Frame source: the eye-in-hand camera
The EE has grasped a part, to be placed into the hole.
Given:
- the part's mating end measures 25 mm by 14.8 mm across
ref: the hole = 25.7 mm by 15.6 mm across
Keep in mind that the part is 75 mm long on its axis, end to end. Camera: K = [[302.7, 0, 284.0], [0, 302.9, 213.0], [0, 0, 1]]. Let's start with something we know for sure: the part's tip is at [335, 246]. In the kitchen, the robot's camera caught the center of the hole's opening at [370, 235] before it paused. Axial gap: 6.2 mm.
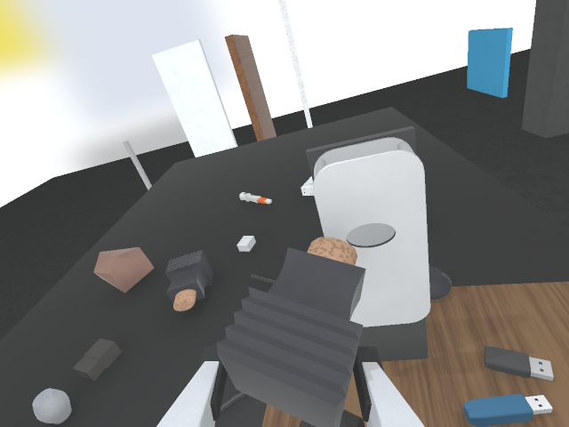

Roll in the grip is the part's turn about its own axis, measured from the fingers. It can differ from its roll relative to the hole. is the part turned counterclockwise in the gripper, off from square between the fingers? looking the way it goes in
yes
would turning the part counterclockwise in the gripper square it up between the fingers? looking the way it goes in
no
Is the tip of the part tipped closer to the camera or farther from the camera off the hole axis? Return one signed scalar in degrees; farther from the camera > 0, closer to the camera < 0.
-9
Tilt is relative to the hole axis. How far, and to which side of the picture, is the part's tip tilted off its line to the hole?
19° to the right
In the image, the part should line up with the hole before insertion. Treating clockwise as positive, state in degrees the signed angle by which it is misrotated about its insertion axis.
+14°
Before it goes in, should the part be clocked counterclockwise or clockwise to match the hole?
counterclockwise
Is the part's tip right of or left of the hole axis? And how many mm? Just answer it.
left, 19 mm
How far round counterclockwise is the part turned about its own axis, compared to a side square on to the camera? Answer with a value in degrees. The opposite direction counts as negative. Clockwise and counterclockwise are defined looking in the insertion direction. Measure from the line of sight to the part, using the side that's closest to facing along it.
11
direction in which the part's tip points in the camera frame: [0.39, -0.65, 0.65]
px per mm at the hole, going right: 1.9
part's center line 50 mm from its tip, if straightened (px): [339, 325]
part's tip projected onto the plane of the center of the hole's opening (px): [334, 239]
